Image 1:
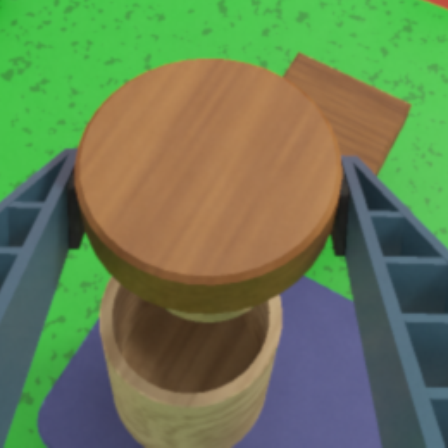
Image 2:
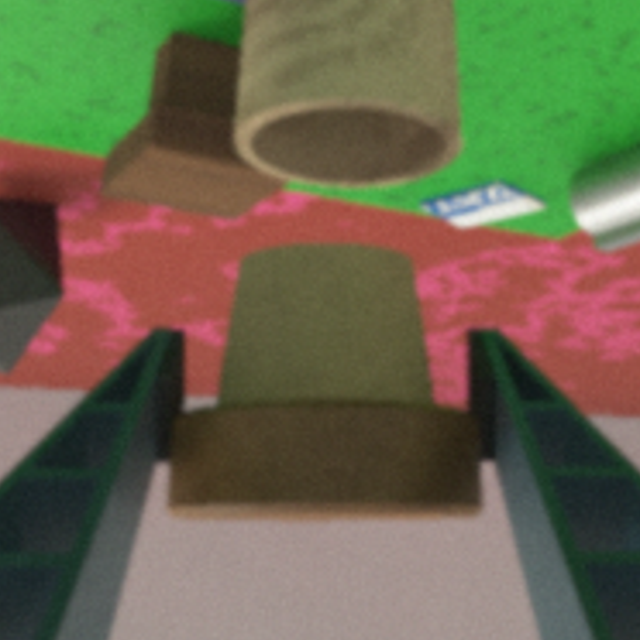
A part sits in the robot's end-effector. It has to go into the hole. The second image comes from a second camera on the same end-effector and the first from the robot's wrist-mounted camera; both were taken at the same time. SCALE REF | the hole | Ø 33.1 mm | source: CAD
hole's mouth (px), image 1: (191, 312)
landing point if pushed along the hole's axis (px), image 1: (207, 288)
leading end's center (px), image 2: (326, 263)
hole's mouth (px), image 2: (348, 148)

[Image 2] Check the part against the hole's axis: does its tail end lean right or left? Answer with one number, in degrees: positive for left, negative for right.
-1

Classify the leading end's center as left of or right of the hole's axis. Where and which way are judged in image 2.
left
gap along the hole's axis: 0.0174 m
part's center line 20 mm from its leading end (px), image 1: (209, 202)
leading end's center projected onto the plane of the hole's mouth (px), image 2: (329, 160)
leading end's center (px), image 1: (209, 254)
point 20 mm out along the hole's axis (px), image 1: (191, 275)

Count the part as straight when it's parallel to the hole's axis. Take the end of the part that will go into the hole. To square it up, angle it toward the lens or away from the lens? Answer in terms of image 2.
Away from the lens

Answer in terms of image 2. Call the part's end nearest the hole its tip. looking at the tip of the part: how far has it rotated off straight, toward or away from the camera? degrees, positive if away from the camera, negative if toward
-3°

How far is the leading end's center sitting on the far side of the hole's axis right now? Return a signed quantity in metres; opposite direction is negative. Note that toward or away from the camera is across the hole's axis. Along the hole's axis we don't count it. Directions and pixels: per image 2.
0.0055

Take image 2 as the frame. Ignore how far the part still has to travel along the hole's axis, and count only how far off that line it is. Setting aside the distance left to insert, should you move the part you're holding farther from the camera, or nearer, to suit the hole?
Nearer

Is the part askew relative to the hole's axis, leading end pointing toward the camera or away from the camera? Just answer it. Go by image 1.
toward

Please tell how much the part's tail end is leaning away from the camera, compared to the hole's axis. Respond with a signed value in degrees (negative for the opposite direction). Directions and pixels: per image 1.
3

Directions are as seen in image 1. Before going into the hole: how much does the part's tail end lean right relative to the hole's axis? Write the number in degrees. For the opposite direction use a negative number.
-1
